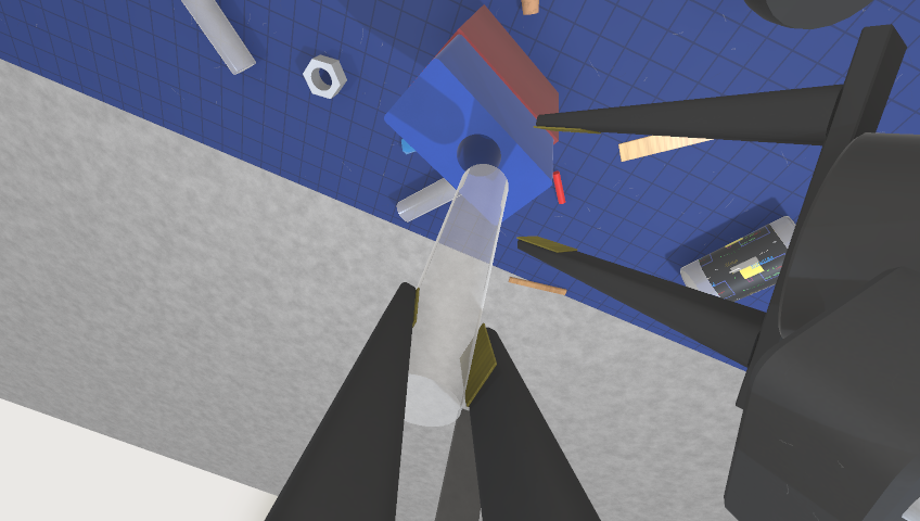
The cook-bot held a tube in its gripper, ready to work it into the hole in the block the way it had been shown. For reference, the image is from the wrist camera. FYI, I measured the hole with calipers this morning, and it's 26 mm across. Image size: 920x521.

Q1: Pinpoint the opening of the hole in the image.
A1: (478, 155)
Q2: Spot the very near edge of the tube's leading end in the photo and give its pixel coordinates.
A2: (491, 166)
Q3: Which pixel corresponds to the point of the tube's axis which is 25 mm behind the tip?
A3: (476, 210)
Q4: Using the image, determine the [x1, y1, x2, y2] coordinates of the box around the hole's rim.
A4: [456, 134, 501, 176]
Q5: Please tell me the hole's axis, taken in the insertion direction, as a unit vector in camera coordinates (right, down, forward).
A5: [0.19, -0.61, 0.77]
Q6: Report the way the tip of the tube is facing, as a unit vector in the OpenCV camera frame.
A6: [0.19, -0.61, 0.77]
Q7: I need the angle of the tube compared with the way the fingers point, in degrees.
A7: 28
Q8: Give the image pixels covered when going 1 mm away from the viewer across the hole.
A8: 1.6
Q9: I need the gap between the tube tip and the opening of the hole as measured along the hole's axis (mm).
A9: 33
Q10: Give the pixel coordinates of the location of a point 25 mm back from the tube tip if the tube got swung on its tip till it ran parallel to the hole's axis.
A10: (477, 210)
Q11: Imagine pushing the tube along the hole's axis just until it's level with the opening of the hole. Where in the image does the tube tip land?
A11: (492, 158)
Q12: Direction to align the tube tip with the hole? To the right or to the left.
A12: Left
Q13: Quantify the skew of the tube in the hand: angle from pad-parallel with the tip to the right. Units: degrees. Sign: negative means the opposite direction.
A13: 0
